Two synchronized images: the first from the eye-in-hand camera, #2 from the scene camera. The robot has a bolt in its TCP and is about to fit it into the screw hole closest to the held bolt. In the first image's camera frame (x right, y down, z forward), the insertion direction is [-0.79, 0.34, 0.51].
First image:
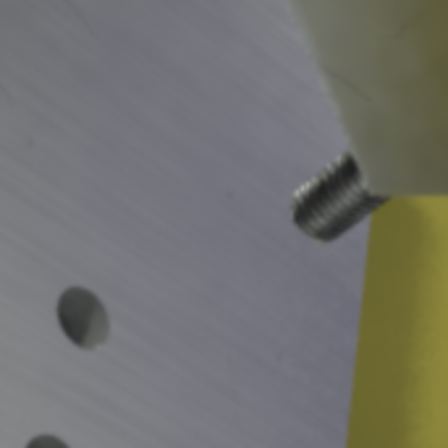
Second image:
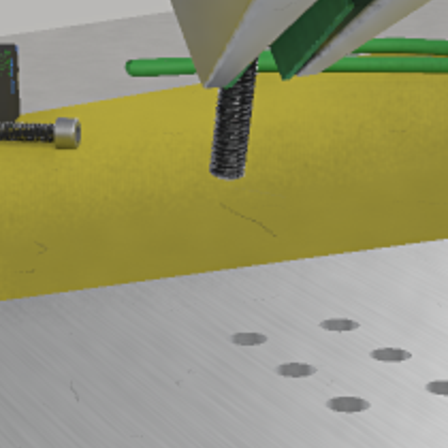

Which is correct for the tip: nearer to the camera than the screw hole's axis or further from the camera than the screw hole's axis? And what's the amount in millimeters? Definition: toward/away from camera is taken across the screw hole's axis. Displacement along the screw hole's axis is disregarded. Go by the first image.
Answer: 3.0 mm further
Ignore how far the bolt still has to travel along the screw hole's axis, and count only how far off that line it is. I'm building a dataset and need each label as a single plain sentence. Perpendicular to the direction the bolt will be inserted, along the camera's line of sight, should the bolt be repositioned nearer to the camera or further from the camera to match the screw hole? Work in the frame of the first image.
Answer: It should be repositioned nearer to the camera.
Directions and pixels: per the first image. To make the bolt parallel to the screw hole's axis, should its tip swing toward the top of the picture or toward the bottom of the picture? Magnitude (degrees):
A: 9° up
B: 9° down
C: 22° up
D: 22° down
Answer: A
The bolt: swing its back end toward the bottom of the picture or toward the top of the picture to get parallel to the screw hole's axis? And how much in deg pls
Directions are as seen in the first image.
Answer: 9° down
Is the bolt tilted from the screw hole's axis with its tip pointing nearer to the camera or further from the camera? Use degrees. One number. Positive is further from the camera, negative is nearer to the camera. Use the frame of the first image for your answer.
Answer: 9
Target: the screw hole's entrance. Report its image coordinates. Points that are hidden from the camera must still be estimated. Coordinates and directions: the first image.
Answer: x=83, y=318
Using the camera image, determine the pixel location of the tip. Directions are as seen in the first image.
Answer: x=314, y=216
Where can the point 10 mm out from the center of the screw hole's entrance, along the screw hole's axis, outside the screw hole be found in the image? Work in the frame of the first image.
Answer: x=168, y=277
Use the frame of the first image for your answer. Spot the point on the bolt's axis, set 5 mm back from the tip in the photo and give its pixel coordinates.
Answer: x=351, y=187
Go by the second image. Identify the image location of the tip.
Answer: x=226, y=172
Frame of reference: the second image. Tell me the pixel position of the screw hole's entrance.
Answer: x=247, y=338
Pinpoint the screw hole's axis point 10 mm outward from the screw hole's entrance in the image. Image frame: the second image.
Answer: x=247, y=269
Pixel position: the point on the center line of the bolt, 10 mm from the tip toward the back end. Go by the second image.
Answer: x=234, y=105
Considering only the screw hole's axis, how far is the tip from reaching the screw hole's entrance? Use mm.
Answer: 23.3 mm
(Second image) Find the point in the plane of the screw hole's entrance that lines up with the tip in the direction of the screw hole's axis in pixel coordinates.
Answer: x=227, y=335
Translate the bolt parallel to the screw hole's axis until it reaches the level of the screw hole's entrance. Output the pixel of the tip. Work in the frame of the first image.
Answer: x=109, y=313
